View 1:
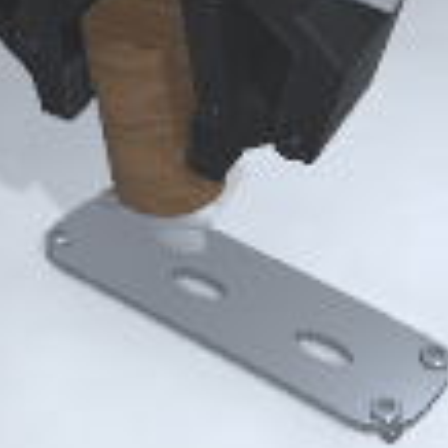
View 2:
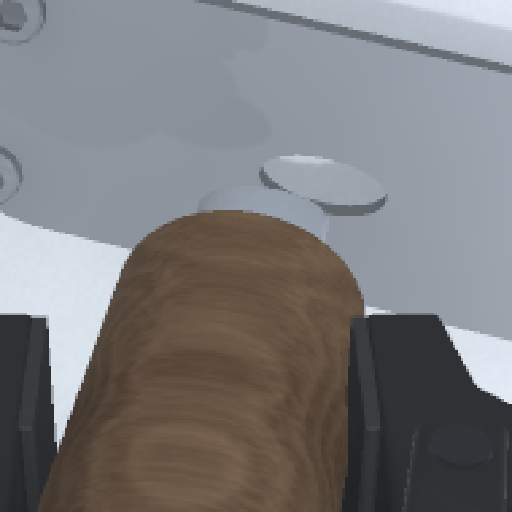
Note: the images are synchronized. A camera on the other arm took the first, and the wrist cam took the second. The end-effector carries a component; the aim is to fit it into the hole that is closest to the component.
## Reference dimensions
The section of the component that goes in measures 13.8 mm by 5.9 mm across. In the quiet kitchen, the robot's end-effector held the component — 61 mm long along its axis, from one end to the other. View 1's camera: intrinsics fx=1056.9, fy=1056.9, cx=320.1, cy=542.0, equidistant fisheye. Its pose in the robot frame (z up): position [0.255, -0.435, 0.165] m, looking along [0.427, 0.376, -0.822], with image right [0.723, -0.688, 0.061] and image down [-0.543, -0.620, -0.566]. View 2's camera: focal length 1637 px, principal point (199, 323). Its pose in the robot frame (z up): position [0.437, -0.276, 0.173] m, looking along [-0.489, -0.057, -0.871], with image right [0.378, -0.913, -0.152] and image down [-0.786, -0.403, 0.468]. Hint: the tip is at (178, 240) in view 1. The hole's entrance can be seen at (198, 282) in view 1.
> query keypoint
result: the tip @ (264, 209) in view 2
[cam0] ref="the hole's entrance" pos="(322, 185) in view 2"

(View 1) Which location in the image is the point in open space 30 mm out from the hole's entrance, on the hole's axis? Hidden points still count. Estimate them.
(196, 174)

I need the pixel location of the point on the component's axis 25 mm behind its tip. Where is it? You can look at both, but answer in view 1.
(166, 156)

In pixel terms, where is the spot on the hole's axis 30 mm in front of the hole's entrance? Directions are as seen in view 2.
(295, 311)

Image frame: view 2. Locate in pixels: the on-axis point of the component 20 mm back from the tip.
(237, 319)

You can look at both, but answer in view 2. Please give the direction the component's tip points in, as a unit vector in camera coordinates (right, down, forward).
[0.16, -0.58, 0.80]

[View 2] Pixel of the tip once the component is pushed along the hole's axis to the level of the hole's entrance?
(274, 174)

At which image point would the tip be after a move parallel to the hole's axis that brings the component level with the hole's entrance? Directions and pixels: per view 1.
(180, 272)

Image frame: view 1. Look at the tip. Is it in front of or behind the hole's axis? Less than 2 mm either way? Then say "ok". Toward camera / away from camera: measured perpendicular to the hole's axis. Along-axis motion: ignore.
behind

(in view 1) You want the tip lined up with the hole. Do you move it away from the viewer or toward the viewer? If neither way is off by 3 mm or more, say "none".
toward

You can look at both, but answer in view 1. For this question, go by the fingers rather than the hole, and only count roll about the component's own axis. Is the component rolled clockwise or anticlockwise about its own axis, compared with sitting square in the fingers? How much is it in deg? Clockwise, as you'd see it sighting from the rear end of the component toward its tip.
4 degrees clockwise

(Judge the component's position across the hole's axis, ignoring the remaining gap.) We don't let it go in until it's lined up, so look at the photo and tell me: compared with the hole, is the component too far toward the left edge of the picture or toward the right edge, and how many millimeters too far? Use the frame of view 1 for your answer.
Toward the left edge, 4.1 mm

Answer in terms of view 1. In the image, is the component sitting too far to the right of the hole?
No

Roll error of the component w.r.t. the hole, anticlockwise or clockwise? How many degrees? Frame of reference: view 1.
6 degrees anticlockwise

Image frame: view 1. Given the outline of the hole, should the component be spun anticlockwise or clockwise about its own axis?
clockwise

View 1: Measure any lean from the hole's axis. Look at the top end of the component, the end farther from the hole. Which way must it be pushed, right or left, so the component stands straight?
Right

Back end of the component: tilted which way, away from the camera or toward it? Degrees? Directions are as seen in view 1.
Toward the camera, 6°

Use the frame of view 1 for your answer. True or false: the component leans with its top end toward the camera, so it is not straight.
True

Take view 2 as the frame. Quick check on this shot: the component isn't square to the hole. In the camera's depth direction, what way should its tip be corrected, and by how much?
Away from the camera, 8°

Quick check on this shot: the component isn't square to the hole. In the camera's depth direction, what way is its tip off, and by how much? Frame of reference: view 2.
Toward the camera, 8°

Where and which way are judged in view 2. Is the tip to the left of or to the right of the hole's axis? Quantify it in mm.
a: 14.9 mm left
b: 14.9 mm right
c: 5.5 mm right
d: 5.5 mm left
d

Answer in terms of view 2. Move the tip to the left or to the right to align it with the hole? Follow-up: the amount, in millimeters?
5.5 mm right
